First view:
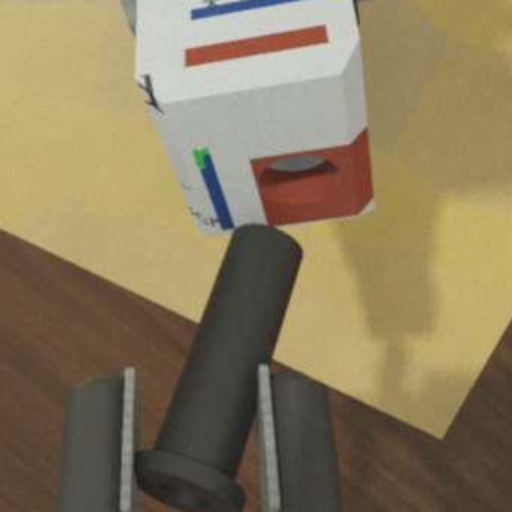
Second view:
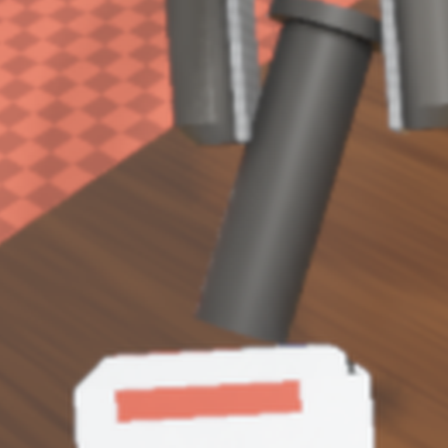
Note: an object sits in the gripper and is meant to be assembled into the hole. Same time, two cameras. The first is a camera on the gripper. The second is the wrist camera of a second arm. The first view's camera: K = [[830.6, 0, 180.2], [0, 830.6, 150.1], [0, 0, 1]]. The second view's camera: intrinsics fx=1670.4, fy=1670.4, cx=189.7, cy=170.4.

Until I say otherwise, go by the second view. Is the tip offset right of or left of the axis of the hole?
right
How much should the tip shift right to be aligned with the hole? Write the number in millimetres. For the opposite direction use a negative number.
-5
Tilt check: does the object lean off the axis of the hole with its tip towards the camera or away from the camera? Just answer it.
away
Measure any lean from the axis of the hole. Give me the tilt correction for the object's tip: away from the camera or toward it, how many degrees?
Toward the camera, 4°
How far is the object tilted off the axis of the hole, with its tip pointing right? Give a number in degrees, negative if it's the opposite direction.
-20
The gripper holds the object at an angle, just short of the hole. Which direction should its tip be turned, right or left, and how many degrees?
Right, 20 degrees
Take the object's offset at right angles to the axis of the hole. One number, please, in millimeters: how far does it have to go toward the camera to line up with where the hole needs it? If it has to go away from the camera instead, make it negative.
+10 mm
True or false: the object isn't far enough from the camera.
False
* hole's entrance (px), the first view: [299, 180]
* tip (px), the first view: [267, 245]
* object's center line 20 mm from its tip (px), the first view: [217, 392]
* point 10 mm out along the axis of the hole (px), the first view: [308, 256]
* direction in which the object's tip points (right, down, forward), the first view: [0.33, -0.75, 0.57]
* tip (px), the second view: [240, 330]
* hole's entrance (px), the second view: [184, 353]
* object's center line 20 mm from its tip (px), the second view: [300, 129]
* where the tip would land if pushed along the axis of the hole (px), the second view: [241, 349]
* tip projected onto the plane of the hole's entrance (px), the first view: [266, 233]
